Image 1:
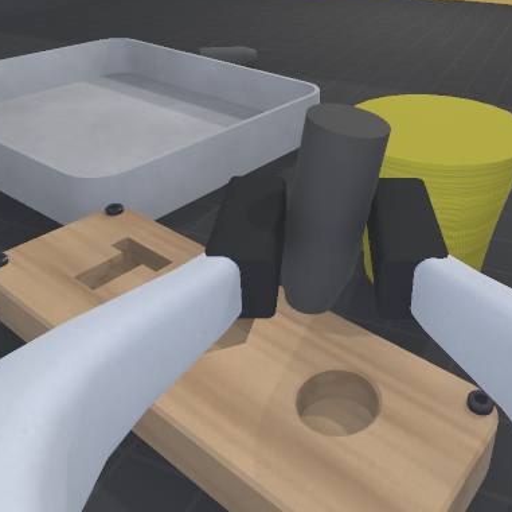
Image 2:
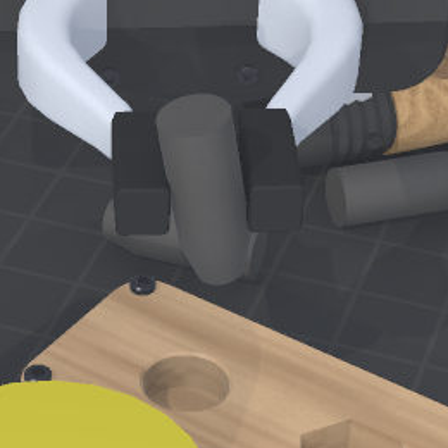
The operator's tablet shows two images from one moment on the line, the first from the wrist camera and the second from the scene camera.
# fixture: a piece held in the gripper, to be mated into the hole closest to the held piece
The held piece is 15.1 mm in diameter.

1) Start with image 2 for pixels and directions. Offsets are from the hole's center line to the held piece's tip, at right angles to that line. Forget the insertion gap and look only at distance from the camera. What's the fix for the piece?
Move it toward the camera.

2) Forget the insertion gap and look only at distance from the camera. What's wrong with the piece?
Too far from the camera.

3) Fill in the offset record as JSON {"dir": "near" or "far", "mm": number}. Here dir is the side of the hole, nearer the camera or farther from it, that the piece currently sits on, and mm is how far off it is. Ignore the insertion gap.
{"dir": "far", "mm": 2.0}

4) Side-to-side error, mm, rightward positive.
6.4 mm

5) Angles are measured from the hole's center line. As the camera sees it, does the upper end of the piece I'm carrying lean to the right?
No

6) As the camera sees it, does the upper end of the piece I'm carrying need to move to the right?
Yes
